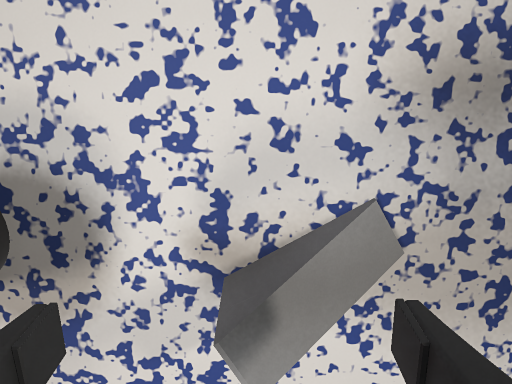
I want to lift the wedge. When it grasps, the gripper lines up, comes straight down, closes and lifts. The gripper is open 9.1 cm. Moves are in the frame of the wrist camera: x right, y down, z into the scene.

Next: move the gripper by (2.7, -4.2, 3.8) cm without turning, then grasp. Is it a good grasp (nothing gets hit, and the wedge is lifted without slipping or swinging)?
No
